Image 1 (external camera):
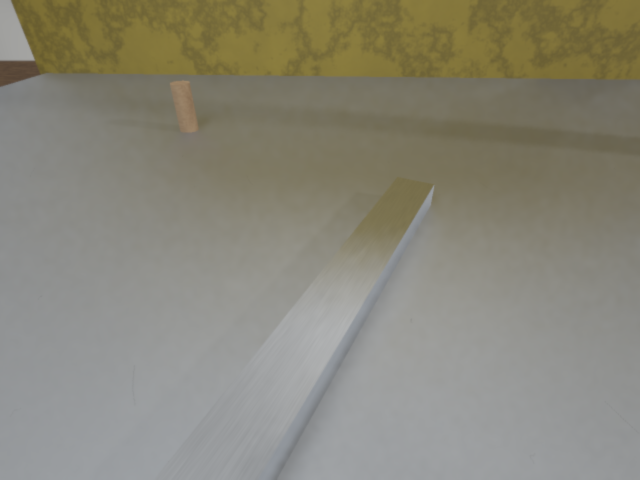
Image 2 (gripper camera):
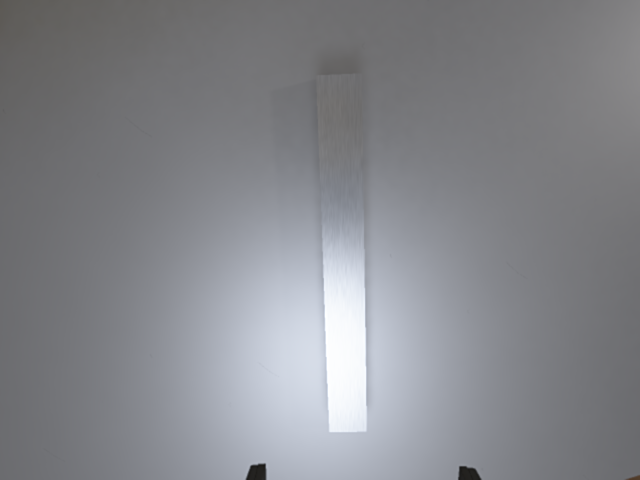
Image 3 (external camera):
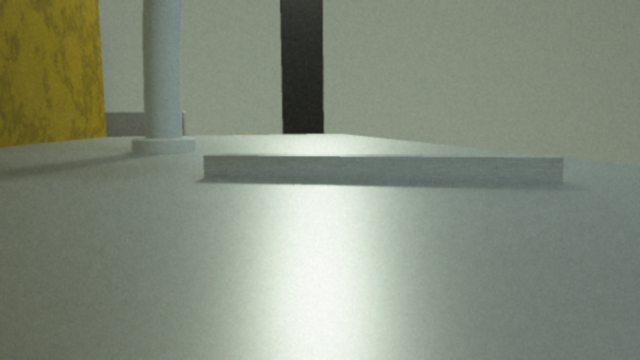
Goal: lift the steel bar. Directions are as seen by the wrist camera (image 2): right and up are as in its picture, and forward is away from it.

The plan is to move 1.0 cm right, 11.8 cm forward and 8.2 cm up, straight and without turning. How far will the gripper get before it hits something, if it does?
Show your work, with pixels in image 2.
Path of the gripper's tip: [361, 475] to [358, 225]
Height above the table: 17.1 cm to 3.7 cm
Nothing is in the way.
Answer: All the way
